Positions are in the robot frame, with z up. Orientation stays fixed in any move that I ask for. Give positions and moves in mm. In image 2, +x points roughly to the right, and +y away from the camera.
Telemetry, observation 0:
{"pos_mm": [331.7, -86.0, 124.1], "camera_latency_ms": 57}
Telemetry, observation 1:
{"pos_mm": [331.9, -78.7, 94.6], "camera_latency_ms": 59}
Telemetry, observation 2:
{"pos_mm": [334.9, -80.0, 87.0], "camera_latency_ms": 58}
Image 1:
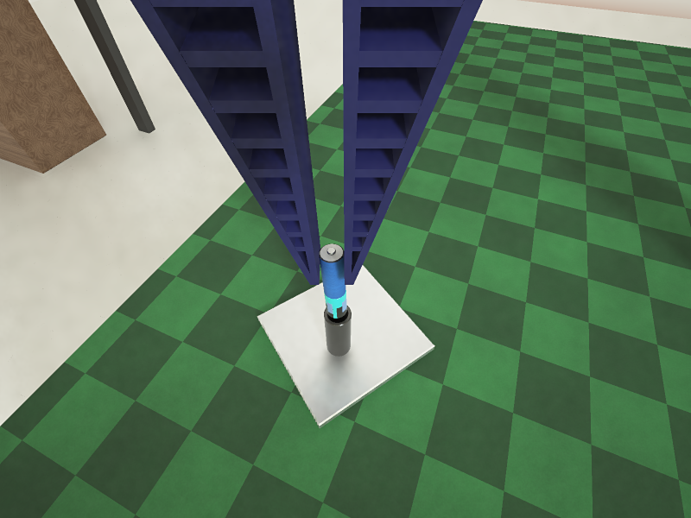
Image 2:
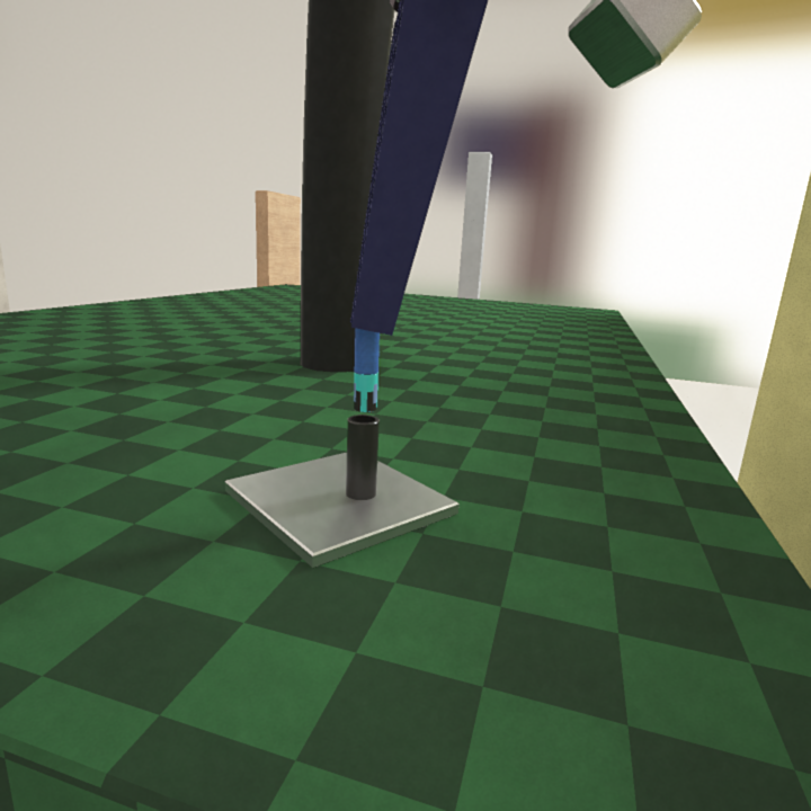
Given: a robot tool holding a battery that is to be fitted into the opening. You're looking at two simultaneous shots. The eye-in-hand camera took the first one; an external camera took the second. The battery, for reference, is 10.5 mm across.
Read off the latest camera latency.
58 ms
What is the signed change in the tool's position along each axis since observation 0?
[3.2, 6.0, -37.1]
